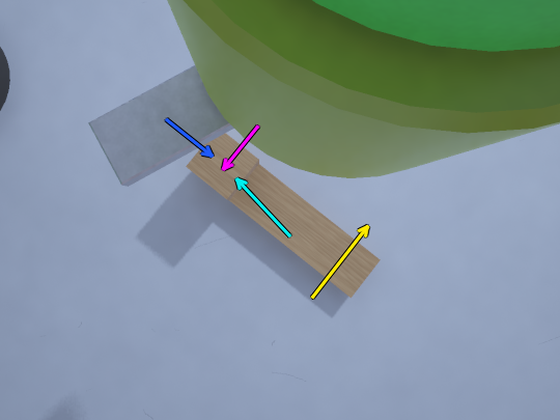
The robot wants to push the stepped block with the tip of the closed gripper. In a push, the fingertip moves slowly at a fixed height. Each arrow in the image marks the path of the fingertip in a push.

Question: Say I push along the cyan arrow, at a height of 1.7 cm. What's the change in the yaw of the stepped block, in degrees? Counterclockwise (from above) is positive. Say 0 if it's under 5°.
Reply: 0
